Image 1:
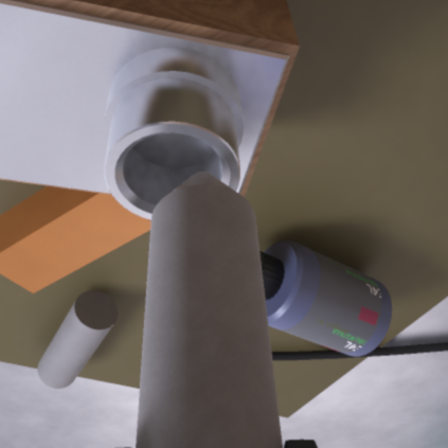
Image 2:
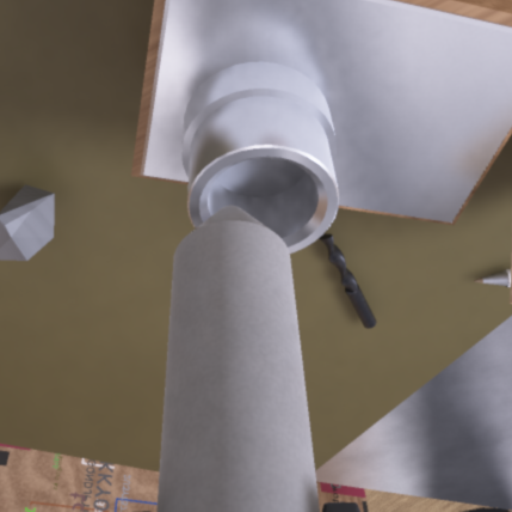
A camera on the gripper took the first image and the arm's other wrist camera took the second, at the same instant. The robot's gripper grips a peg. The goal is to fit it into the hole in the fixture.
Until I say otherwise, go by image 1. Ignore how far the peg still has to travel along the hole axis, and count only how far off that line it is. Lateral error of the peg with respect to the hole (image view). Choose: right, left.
Right
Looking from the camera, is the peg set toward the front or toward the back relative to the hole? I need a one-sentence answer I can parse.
It is set toward the front.
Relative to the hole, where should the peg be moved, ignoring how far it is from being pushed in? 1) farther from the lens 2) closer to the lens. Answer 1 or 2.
1
